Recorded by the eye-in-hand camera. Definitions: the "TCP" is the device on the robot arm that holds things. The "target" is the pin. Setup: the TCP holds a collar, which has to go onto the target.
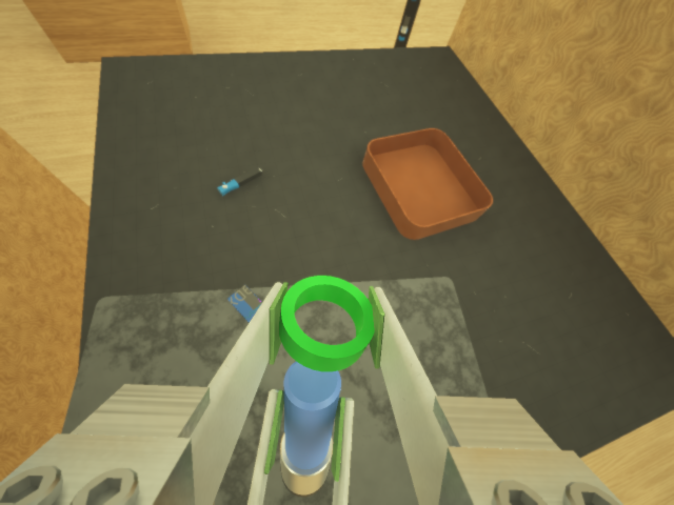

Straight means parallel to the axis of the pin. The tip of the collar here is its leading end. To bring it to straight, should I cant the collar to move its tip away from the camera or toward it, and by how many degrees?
Tip toward the camera, 7.7°
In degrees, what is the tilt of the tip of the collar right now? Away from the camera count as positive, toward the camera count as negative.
+7.7°
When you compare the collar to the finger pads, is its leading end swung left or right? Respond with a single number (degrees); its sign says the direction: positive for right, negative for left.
-10.3
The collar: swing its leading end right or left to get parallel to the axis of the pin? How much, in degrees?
7.9° right
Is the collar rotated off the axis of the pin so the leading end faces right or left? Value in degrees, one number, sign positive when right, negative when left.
-7.9
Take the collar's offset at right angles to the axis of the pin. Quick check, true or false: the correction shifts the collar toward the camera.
True
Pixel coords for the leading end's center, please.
[323, 327]
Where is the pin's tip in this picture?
[313, 378]
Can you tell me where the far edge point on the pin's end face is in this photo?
[315, 357]
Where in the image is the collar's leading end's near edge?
[319, 371]
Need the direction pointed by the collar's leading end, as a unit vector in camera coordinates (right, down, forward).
[-0.23, 0.71, 0.66]
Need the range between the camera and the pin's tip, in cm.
12.5 cm
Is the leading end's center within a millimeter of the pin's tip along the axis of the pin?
no
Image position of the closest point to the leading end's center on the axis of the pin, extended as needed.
[316, 337]
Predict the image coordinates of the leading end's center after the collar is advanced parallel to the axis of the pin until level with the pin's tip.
[319, 369]
